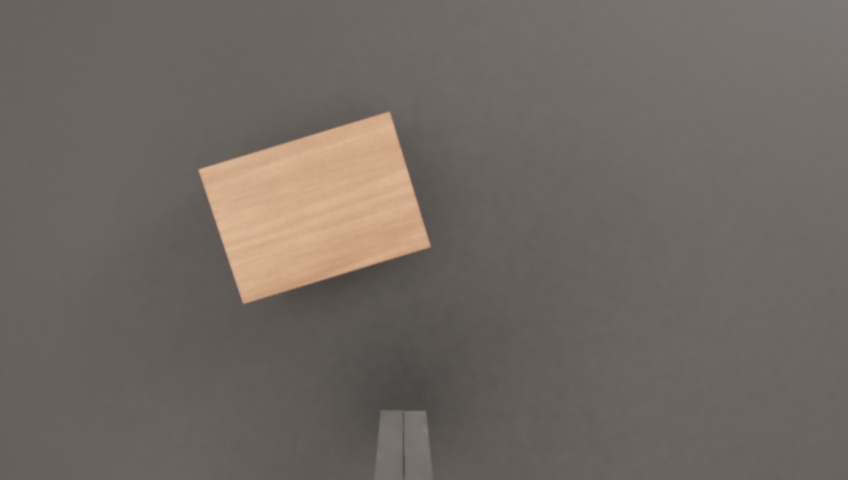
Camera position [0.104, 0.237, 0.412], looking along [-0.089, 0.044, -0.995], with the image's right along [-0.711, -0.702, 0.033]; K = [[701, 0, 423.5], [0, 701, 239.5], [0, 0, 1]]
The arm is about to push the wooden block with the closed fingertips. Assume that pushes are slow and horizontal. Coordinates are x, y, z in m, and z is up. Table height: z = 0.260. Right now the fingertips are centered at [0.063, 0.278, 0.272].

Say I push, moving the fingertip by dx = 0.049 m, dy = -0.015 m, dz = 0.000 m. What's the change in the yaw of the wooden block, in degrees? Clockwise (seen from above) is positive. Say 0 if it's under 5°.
37
